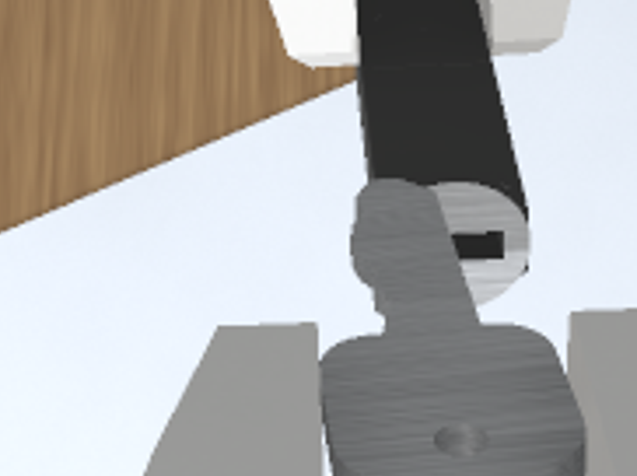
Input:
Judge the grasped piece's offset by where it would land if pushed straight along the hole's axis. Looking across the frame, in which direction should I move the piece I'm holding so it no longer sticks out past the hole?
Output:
To the right.

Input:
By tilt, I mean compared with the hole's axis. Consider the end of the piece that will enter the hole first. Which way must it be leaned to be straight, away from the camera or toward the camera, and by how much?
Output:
Toward the camera, 4.8°

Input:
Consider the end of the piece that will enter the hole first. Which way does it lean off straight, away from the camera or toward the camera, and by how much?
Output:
Away from the camera, 4.8°

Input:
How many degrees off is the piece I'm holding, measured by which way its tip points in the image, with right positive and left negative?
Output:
-4.6°

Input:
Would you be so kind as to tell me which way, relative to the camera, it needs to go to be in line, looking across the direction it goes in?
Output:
Away from the camera
